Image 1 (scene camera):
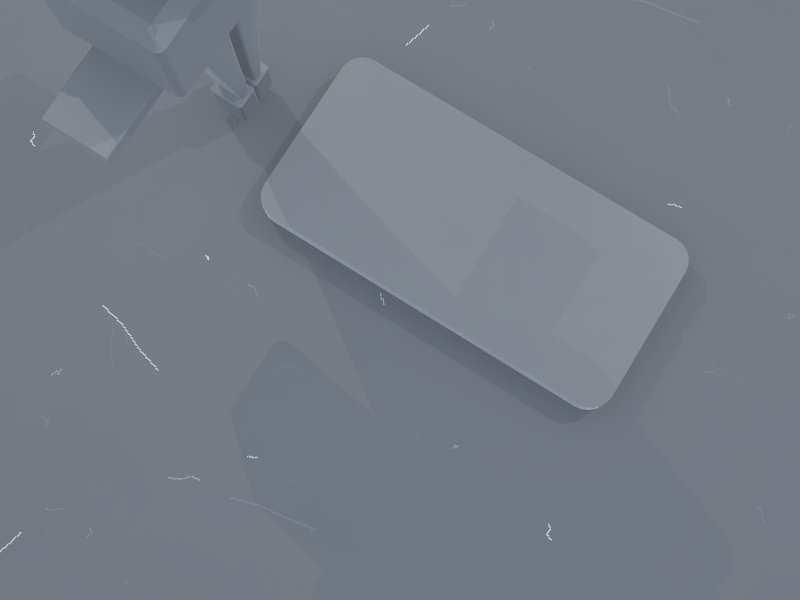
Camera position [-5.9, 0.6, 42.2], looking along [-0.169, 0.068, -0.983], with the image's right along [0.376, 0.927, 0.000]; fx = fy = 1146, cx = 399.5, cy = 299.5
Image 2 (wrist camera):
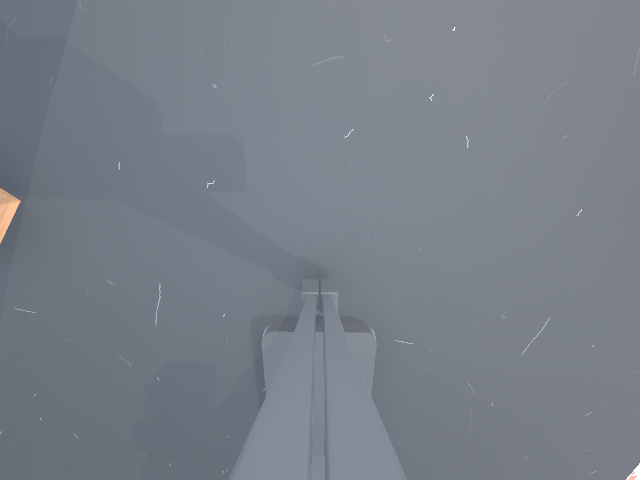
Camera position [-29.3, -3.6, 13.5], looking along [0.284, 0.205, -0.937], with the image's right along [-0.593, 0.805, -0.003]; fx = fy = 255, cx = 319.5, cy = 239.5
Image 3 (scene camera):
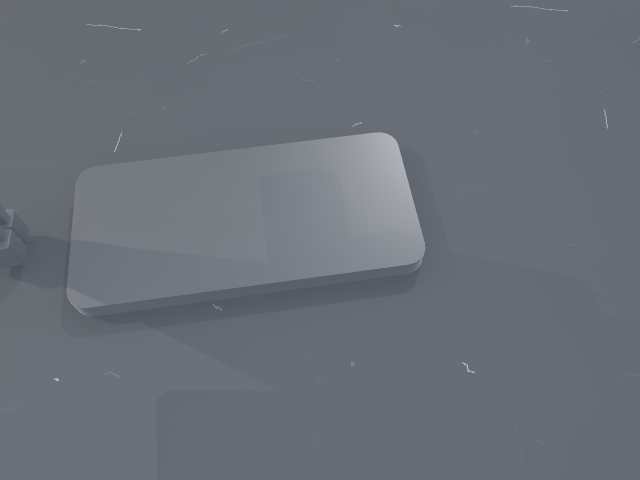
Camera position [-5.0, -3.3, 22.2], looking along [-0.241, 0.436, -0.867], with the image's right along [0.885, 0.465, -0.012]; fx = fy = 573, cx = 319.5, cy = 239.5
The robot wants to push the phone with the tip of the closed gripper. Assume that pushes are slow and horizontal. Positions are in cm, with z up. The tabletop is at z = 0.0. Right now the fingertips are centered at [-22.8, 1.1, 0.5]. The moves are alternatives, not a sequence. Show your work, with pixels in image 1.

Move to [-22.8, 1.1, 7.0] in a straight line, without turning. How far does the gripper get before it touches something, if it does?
Path of the gripper's tip: [244, 92] to [218, 20]
Height above the table: 0.5 cm to 7.0 cm
Nothing is in the way.
Answer: All the way

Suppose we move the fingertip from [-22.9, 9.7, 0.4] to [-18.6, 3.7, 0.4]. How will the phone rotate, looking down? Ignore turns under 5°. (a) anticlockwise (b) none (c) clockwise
Center of mass: [472, 230]
Path: [451, 11] to [349, 166]
Looking along the push, its line passes 5.3 cm right of the center of mass.
Pushing on the right turns it counterclockwise.
Answer: a

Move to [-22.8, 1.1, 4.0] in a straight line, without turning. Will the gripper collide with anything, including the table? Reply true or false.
Path of the gripper's tip: [244, 92] to [231, 56]
Height above the table: 0.5 cm to 4.0 cm
Nothing is in the way.
Answer: false
